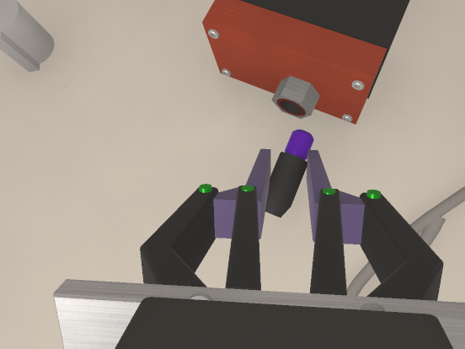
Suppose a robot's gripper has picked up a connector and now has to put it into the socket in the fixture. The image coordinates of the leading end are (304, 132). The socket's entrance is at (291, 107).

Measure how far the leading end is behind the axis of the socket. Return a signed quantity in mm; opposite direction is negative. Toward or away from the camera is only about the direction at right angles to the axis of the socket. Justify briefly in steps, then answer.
Leading end at (304, 132), socket at (291, 107)
Gap along the axis ≈ 10.1 mm
Pushed straight in, it lands at (312, 115)
Its miss has a component of 1.2 px toward the viewer
Scale that way ≈ 0.76 px/mm
Offset = 1.2 / 0.76 = 1.6 mm
Answer: -1.6
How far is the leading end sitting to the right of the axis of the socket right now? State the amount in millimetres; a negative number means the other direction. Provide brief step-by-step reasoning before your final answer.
Leading end at (304, 132), socket at (291, 107)
Gap along the axis ≈ 10.1 mm
Pushed straight in, it lands at (312, 115)
Its miss has a component of 22.7 px to the right
Scale that way ≈ 1.95 px/mm
Offset = 22.7 / 1.95 = 11.6 mm
Answer: +11.6
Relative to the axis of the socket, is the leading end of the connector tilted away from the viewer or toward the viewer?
toward
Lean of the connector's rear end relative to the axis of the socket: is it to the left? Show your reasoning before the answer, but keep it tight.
Leading end at (304, 132)
30 mm back along its center line: (282, 187)
If it were straight, that would be at (280, 185)
The difference has a component of 2.9 px to the right
At about 2.05 px/mm, that's 2.9 / 2.05 = 1.4 mm
Its rear end leans asin(1.4 / 30) = 3° that way, so its leading end points to the left
Answer: no
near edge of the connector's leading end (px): (305, 131)
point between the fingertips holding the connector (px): (288, 164)
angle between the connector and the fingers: 63°
